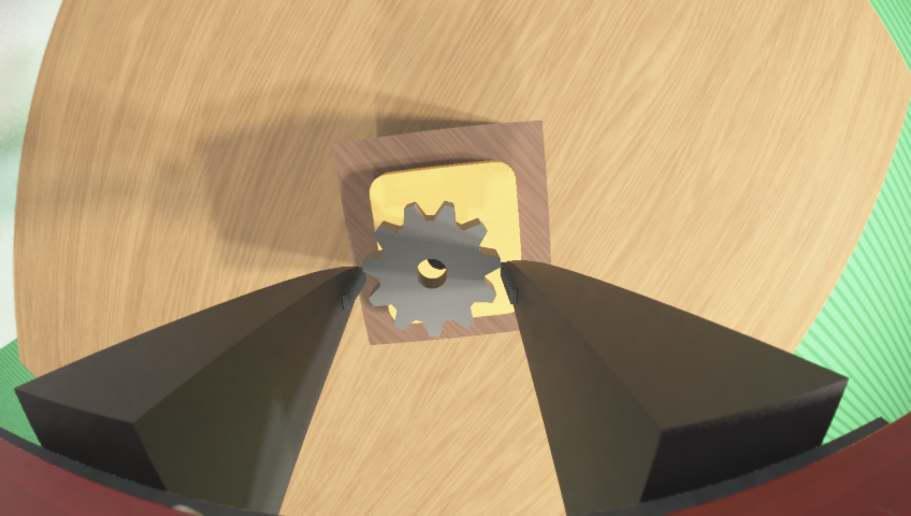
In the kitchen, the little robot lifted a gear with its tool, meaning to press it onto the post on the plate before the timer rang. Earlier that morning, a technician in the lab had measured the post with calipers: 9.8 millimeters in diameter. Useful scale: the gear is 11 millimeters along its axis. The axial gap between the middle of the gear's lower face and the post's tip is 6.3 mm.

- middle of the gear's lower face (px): (432, 264)
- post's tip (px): (440, 256)
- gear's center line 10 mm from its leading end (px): (431, 273)
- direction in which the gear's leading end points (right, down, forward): [-0.04, -0.28, 0.96]
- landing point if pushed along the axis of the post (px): (432, 258)
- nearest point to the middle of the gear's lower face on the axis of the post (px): (439, 262)

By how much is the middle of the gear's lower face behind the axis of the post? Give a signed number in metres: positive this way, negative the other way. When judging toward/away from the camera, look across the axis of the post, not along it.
0.001

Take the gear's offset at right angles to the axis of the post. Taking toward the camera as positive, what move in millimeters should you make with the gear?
1 mm

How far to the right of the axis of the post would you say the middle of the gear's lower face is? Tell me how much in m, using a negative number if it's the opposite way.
-0.003

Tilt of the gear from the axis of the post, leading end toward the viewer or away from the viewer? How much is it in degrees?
1.9° away

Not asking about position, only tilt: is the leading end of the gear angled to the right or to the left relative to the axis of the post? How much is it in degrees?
1.3° left
